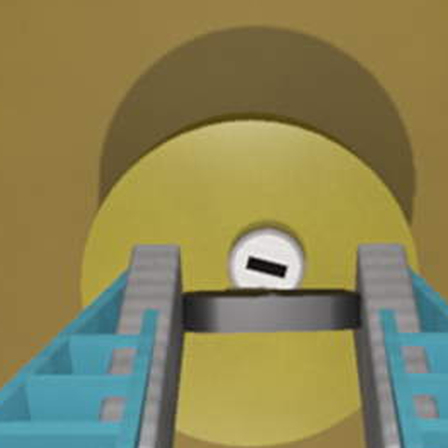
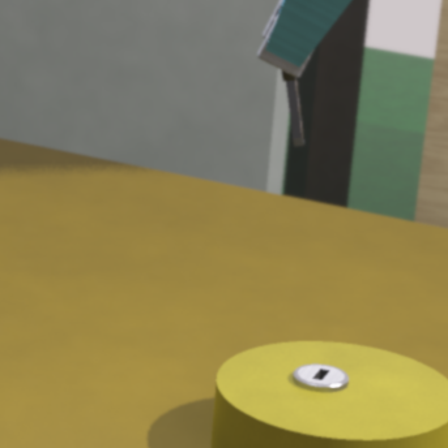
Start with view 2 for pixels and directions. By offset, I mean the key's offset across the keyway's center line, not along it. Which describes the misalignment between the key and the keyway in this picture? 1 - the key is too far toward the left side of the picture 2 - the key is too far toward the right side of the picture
1
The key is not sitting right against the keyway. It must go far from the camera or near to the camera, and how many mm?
Far from the camera, by 3 mm.
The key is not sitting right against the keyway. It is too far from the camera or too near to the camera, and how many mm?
Too near to the camera, by 3 mm.
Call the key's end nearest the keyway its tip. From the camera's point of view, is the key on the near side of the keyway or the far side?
The near side.
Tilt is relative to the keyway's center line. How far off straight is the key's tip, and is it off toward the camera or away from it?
3°, toward the camera
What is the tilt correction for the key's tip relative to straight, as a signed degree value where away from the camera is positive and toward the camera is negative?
+3°
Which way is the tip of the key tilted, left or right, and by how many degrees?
Right, 12 degrees
